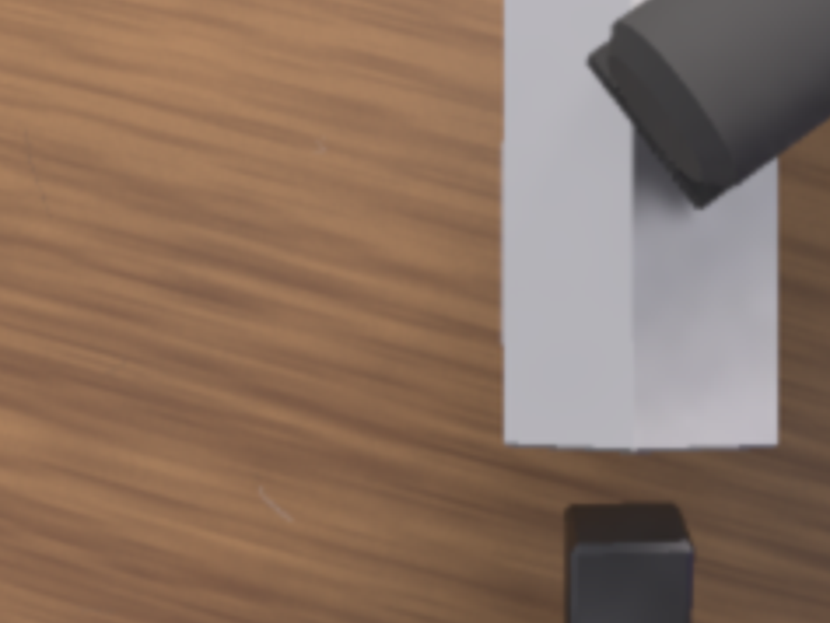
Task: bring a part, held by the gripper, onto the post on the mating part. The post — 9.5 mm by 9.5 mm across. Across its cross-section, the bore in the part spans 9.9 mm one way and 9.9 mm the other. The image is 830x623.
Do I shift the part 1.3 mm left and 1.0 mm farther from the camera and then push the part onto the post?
No. Swing the part's back end 15 degrees closer to the camera, pivoting on its leading end. Twist it 19 degrees clockwise, as seen from its back end. Then make that move, and guide it straight on.
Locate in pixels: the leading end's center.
(645, 442)
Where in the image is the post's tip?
(627, 522)
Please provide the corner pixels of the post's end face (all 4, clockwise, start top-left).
(570, 504), (672, 501), (687, 541), (577, 544)
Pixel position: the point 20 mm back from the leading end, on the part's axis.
(645, 178)
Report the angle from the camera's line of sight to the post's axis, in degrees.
68 degrees
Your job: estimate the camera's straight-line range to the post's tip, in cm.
11.2 cm
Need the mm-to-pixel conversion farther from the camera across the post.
4.8
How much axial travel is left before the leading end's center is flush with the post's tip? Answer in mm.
6.9 mm
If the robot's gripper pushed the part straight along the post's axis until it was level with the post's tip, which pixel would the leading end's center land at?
(643, 527)
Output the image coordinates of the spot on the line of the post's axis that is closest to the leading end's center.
(628, 437)
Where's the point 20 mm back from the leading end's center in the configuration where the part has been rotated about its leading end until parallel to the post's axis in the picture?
(651, 179)
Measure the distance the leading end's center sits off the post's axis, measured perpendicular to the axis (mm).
1.6 mm
